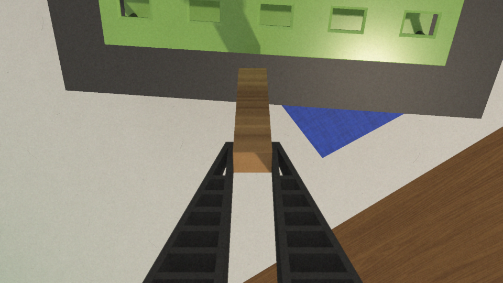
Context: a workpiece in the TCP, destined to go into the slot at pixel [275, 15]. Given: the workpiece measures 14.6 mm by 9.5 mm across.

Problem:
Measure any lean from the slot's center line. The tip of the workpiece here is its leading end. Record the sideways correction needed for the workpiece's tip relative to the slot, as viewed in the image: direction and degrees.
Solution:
Right, 4°
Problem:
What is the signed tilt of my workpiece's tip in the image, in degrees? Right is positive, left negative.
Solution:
-4°
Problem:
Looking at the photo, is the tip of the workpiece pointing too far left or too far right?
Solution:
It's pointing too far left.
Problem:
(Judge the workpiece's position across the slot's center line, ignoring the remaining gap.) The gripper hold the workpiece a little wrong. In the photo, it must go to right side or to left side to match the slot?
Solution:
Right side
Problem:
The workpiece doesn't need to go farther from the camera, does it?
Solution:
No, it doesn't.
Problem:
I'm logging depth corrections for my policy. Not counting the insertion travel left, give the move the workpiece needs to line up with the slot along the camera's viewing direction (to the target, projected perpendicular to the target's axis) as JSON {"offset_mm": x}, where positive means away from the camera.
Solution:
{"offset_mm": -29.3}
